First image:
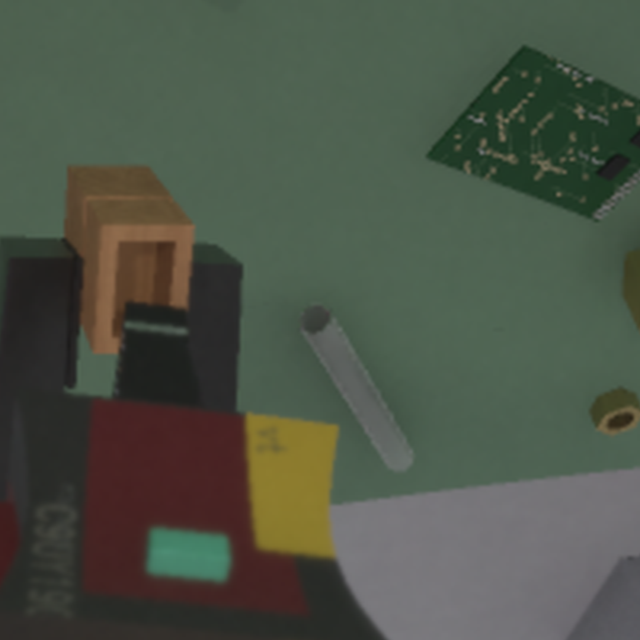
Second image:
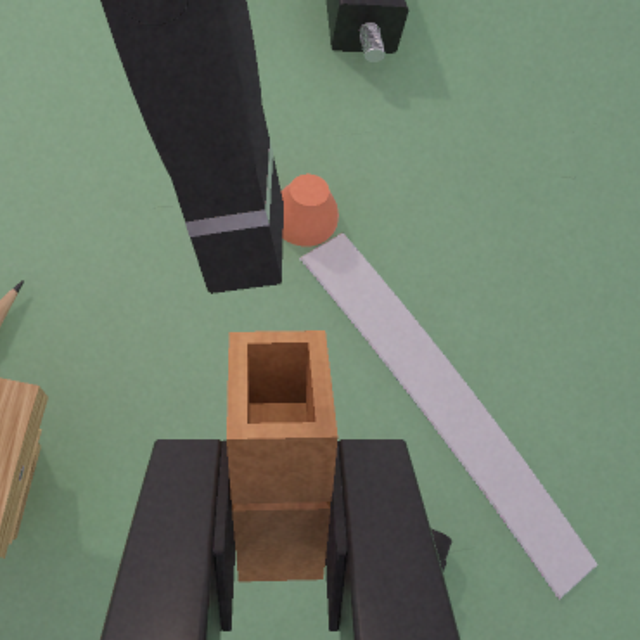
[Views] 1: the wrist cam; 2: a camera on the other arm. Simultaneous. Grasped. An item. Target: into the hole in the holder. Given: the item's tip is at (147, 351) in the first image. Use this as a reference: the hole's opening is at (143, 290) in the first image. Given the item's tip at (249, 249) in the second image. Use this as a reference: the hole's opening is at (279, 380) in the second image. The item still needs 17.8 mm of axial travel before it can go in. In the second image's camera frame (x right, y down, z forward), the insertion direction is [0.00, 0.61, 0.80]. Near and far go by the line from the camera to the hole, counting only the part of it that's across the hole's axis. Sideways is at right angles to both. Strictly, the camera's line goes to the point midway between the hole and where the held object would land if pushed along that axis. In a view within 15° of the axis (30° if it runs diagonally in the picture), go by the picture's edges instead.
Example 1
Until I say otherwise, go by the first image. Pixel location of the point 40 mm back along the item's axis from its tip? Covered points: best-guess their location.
(153, 547)
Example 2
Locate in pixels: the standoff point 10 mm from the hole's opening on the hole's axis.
(159, 319)
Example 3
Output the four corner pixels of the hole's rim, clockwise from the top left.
(118, 241), (175, 241), (167, 337), (111, 338)
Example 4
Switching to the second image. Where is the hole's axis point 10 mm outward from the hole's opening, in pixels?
(280, 308)
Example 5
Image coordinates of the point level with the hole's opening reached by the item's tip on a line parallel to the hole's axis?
(253, 386)
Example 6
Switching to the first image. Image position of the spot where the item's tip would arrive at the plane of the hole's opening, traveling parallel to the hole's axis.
(119, 296)
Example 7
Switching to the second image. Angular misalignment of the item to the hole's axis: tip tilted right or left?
Right
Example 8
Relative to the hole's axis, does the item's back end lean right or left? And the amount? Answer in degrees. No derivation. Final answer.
Left, 10.4 deg
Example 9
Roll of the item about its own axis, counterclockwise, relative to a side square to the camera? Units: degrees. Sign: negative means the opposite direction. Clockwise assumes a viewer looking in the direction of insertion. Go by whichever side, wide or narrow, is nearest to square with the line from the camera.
-11.2
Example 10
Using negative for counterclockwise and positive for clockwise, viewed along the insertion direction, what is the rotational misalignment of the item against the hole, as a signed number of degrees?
+3.2°
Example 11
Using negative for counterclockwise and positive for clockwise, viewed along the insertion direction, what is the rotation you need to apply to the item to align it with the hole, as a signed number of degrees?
-3.2°
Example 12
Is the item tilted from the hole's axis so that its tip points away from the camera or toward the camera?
Away
